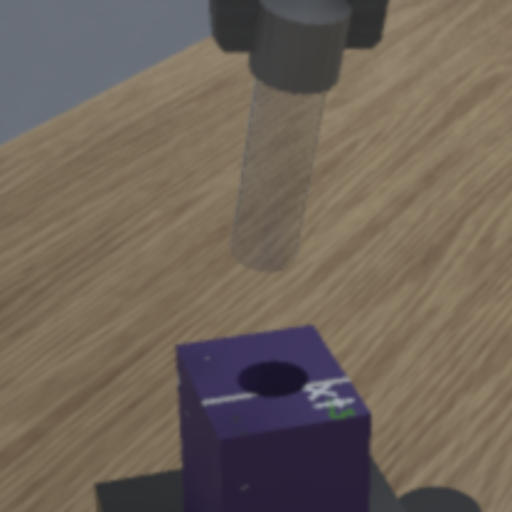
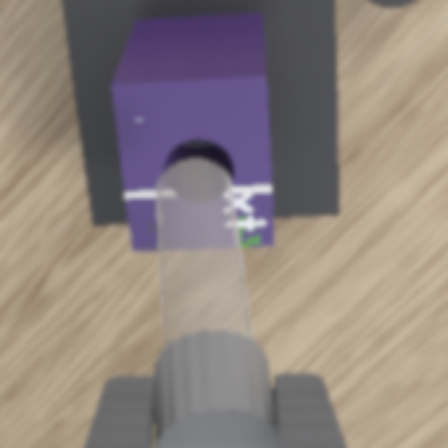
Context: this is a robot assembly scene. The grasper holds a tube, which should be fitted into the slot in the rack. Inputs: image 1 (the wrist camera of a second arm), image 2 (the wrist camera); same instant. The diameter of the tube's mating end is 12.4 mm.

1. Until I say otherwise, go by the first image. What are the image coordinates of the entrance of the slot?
(273, 378)
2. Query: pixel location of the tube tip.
(263, 253)
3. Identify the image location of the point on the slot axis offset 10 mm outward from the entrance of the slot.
(272, 332)
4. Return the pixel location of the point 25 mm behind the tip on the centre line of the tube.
(282, 139)
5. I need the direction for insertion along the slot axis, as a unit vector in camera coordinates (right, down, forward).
[-0.02, 0.88, 0.48]
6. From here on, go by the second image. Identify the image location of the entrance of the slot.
(199, 171)
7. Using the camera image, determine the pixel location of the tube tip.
(193, 186)
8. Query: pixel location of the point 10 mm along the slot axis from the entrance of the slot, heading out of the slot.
(196, 195)
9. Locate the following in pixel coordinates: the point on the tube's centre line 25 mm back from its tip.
(204, 295)
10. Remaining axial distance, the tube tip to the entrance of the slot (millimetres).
22.2 mm
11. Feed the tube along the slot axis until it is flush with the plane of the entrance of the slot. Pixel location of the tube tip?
(199, 131)
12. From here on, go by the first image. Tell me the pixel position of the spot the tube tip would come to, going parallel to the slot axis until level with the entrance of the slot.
(265, 357)
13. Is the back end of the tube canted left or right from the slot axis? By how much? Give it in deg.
9 degrees right
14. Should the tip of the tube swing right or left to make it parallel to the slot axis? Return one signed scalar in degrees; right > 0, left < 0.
9
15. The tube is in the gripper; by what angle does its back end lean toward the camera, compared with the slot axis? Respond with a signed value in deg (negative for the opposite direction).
11
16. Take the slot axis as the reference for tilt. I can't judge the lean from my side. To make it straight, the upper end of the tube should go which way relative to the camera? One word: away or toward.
away
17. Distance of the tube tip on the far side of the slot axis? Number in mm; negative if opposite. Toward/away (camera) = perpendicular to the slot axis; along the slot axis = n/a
8.0
